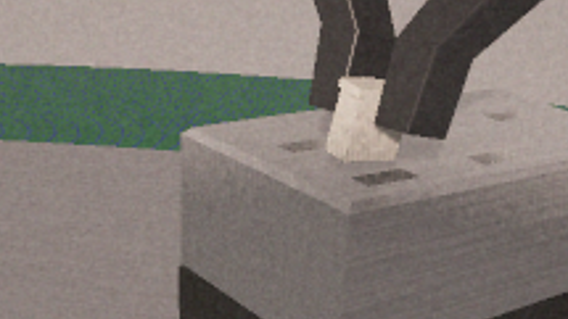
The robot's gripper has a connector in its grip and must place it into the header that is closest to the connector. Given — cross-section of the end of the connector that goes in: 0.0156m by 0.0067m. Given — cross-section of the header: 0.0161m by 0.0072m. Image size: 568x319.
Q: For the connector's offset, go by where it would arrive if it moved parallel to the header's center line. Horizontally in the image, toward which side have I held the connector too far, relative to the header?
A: The left.

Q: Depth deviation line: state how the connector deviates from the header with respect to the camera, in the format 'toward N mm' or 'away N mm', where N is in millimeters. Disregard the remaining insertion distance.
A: toward 6.9 mm

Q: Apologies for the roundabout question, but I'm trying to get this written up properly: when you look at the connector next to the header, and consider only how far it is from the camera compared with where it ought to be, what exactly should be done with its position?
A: Move it farther from the camera

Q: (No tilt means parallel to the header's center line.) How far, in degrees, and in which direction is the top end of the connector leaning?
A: 10.7° to the right

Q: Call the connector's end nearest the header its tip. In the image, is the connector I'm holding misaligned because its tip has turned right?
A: No

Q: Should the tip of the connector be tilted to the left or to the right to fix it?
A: The tip should be tilted to the right.

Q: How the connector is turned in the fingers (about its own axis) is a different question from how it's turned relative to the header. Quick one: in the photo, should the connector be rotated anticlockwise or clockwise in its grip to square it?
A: It should be rotated anticlockwise in its grip.

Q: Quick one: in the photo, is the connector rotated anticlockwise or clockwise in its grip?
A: It's rotated clockwise in its grip.

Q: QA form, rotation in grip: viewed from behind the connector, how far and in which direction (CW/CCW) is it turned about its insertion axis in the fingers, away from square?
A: 8.8° CW
